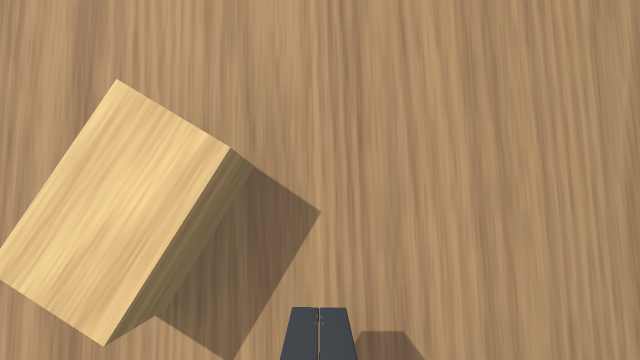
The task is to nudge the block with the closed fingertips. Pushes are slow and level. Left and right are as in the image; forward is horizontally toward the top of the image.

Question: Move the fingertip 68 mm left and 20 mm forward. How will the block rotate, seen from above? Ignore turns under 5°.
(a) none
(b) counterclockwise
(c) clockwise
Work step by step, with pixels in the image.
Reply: The push goes from [319, 324] to [100, 256].
In the image, it goes mostly left.
The center of mass is at [143, 209]. Projected to the push's height, it's at [125, 208].
The push's line passes below the center of mass.
Pushing left, below the center of mass, turns it clockwise.
Answer: c

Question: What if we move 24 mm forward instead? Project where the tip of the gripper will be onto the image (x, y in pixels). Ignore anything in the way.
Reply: [319, 245]

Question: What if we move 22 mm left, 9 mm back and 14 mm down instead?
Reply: [255, 338]

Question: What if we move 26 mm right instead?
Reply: [404, 324]
